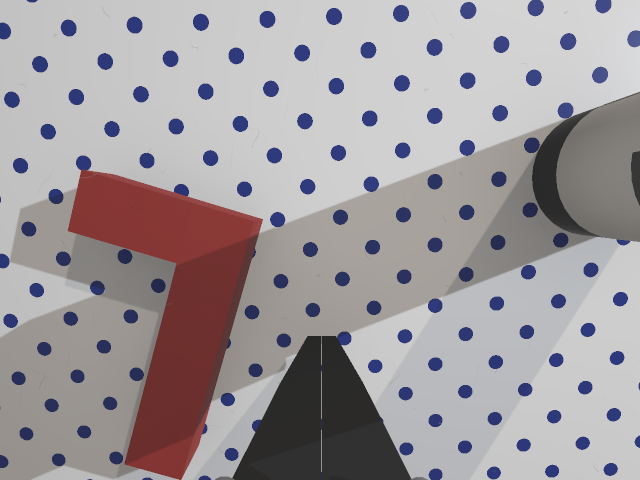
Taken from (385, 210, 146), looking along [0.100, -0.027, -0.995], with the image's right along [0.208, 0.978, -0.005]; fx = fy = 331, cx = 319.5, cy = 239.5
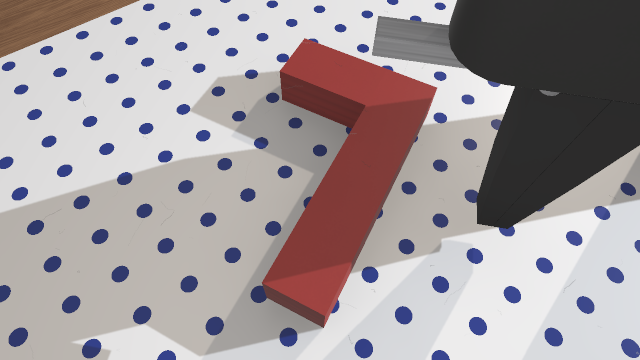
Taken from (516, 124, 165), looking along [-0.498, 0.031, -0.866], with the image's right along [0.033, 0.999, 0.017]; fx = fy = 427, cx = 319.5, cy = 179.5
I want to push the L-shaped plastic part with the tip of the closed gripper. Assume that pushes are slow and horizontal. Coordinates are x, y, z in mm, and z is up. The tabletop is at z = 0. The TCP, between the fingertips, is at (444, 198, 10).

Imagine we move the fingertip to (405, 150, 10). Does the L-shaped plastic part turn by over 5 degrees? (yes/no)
yes

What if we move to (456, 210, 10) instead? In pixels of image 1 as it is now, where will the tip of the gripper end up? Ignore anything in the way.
(356, 368)
